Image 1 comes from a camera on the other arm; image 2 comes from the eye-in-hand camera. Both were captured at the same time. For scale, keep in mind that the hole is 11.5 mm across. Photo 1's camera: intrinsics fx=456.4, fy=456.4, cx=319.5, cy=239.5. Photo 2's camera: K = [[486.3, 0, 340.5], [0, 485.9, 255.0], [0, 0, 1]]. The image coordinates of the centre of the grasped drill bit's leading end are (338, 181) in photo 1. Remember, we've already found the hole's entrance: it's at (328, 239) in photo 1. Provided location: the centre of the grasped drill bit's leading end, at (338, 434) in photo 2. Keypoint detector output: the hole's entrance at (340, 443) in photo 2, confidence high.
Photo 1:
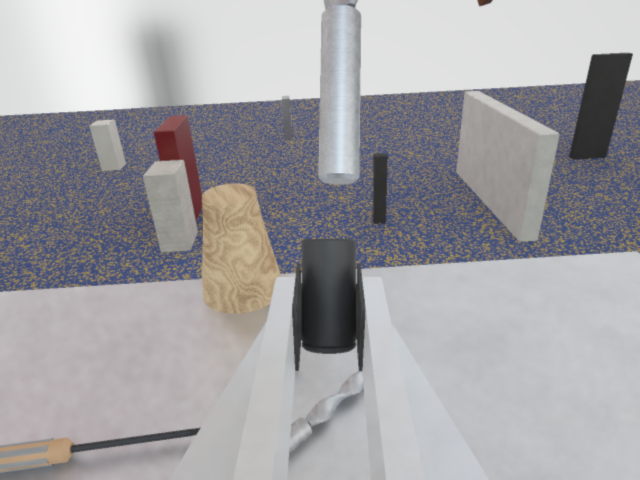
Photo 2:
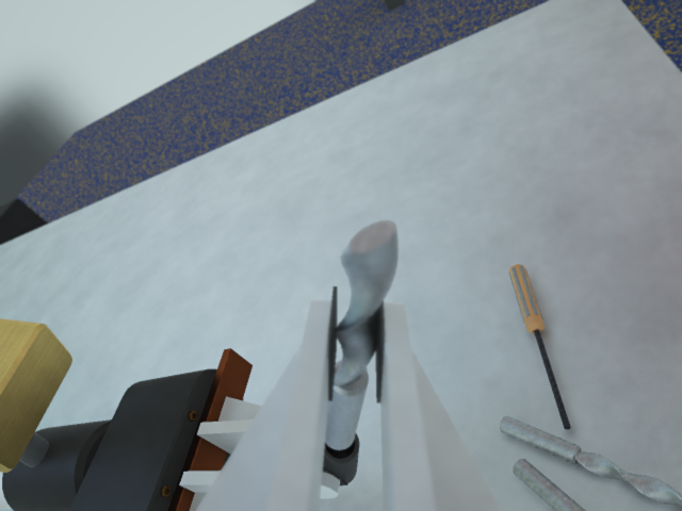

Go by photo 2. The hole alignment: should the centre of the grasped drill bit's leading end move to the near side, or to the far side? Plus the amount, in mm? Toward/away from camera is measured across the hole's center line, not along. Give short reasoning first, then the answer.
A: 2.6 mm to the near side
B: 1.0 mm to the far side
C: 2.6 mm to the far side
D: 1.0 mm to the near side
Photo 2: leading end at (338, 434), hole at (340, 443)
Photo 1: leading end at (338, 181), hole at (328, 239)
Let g be the gap along the axis, d the offset away from photo 2's camera, and s the offset to the right in photo 2
s ≈ -0.6 mm
In photo 2 it looks 2.7 mm out along the axis: 0.33 g + 0.94 d = 2.7
In photo 1 it looks 15.6 mm out along the axis: 1.0 g - 0.01 s = 15.6
Solving: g = 15.6 mm, d = -2.6 mm
Final answer: C
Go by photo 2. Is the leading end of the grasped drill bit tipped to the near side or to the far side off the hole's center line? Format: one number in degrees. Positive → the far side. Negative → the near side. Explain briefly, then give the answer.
If it were straight, the grasped drill bit would be seen about 20° from end-on
It's seen about 19° from end-on
Its back end leans 20 - 19 = 1° to the near side, so its leading end points to the far side
Final answer: 1
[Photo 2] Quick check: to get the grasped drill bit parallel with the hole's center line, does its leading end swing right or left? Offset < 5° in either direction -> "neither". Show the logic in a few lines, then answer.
Leading end at (338, 434)
50 mm back along its center line: (349, 370)
If it were straight, that would be at (339, 366)
The difference has a component of 10.0 px right
At about 3.72 px/mm, that's 10.0 / 3.72 = 2.7 mm
Its back end leans asin(2.7 / 50) = 3° that way, so its leading end points left
Final answer: neither
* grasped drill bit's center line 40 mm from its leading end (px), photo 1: (341, 37)
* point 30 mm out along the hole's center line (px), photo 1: (328, 128)
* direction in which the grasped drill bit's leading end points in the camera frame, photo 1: [-0.02, 1.00, -0.07]
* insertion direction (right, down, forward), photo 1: [0.00, 1.00, -0.01]
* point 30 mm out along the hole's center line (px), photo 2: (340, 410)
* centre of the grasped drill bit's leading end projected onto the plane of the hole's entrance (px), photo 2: (338, 450)
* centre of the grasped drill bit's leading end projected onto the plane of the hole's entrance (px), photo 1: (338, 239)
